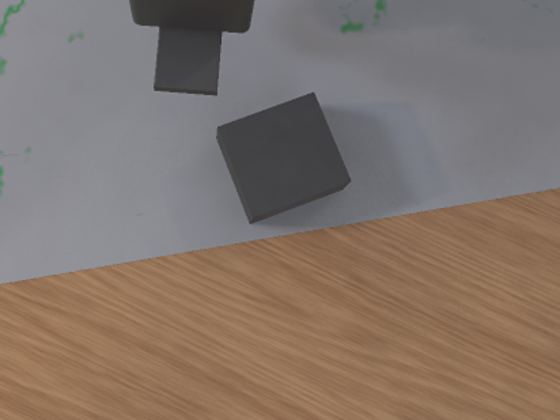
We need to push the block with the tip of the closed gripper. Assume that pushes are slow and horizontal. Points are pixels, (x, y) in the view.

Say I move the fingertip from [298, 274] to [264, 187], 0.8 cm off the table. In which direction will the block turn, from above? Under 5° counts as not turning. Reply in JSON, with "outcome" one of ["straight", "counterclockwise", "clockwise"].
{"outcome": "clockwise"}
